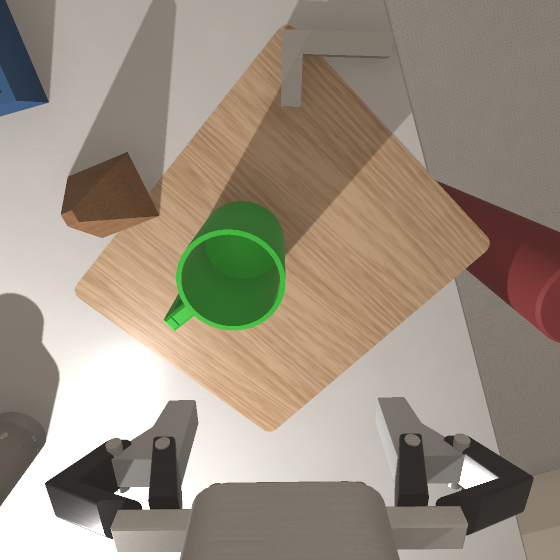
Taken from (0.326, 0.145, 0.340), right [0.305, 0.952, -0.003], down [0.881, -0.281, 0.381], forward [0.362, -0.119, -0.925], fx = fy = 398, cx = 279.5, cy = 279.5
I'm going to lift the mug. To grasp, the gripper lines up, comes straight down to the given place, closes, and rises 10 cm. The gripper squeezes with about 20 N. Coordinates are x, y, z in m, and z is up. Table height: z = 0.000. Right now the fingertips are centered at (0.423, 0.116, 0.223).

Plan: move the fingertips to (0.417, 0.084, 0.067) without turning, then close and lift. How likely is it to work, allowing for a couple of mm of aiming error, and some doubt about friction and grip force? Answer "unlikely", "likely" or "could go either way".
unlikely

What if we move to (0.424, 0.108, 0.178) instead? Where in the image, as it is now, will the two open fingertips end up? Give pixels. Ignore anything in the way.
(199, 354) and (338, 352)

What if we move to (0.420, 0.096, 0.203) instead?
(159, 387) and (317, 384)
